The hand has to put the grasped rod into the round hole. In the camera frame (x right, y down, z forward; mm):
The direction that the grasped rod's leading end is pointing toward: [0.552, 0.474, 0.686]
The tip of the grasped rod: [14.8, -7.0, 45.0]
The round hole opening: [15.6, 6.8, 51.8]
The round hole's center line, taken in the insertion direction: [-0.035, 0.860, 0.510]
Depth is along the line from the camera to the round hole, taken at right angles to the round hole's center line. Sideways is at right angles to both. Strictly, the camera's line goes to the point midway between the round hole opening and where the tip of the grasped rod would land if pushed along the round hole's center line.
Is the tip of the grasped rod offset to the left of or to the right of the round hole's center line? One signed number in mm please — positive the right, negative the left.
-1.8
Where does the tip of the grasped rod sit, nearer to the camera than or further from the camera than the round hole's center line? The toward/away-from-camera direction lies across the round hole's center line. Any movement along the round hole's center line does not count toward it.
Further
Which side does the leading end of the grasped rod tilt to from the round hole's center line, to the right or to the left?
Right
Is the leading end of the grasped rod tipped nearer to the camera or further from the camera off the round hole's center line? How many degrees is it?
Further, 36 degrees
